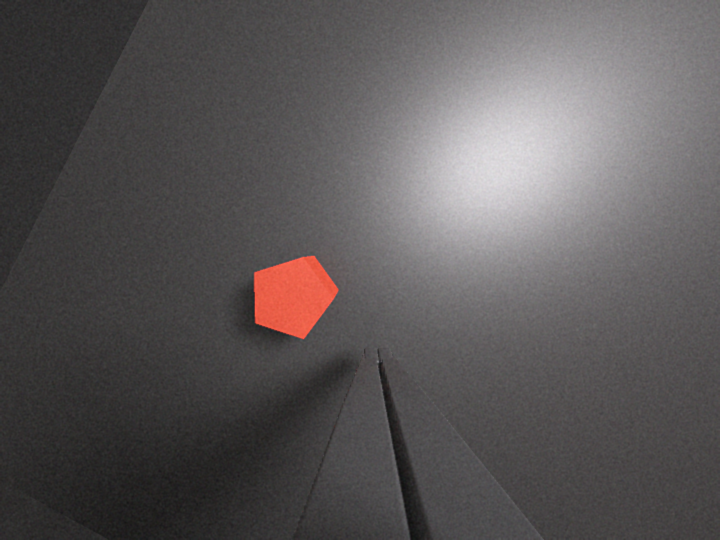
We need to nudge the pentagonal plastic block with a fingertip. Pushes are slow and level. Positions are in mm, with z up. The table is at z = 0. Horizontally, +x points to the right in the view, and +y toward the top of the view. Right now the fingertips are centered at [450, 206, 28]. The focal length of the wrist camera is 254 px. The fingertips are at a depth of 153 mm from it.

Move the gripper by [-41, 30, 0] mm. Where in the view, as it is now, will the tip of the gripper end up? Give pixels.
[309, 308]

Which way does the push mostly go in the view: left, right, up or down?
left

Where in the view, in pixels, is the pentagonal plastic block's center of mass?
[297, 293]

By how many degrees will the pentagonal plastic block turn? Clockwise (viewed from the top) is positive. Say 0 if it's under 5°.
0

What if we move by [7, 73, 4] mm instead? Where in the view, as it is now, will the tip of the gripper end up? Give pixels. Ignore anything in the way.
[390, 236]

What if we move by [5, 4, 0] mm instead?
[384, 351]

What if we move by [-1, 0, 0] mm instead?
[375, 357]

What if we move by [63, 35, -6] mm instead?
[478, 298]
